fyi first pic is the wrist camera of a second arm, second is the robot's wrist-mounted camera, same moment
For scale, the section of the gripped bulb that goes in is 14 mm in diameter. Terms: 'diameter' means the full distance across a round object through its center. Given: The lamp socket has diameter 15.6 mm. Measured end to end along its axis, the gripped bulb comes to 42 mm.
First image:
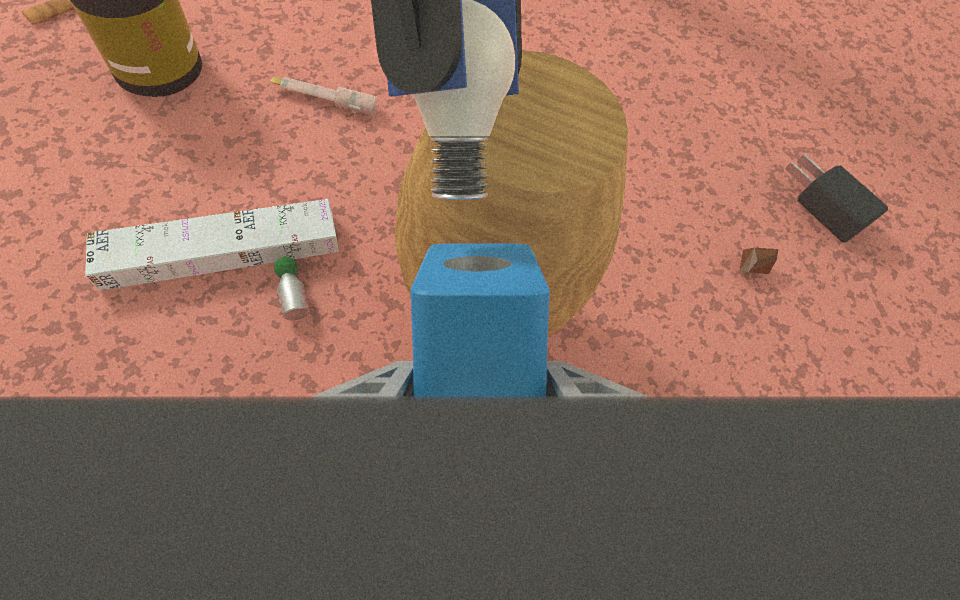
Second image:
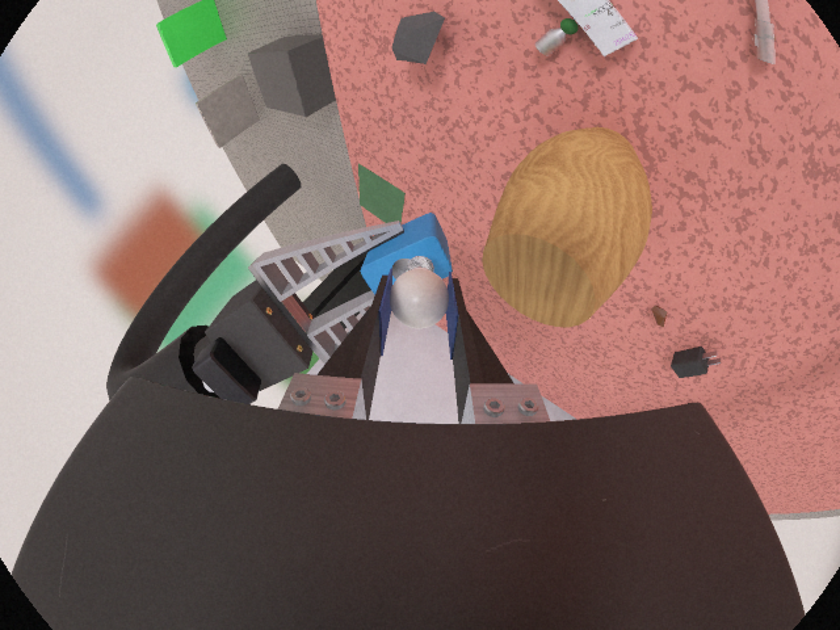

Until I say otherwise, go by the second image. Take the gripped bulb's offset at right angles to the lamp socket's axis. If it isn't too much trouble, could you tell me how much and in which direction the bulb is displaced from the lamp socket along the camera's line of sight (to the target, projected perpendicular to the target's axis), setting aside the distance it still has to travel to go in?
9.5 mm toward the camera

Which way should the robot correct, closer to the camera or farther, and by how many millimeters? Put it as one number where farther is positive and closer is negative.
+9.5 mm

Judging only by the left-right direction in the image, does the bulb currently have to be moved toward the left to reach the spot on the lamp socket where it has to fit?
Yes

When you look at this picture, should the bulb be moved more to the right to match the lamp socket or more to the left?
left

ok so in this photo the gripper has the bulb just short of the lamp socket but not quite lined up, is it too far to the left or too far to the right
too far to the right
